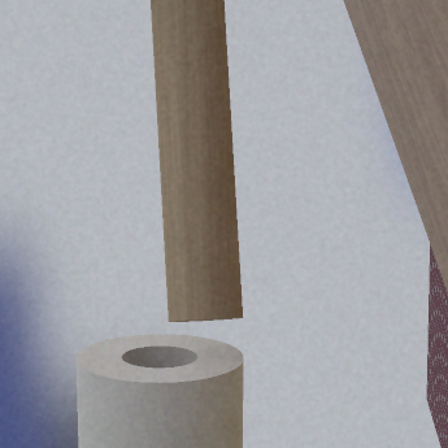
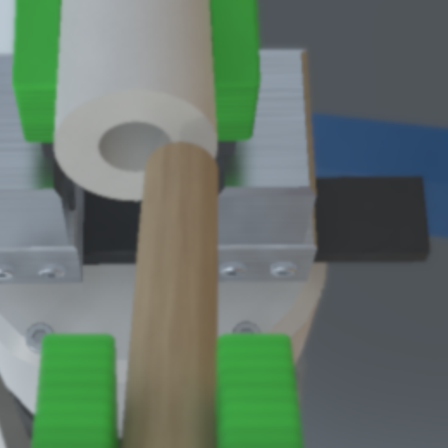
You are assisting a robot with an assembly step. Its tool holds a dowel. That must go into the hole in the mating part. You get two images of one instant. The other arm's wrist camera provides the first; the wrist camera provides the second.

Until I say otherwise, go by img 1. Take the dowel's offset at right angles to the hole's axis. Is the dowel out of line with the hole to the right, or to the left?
right
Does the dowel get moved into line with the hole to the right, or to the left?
left
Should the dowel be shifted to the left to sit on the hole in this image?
Yes
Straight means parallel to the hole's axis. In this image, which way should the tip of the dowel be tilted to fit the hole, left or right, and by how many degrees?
Left, 3 degrees
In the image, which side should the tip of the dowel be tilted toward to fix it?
Left
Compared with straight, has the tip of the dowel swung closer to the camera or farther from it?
closer
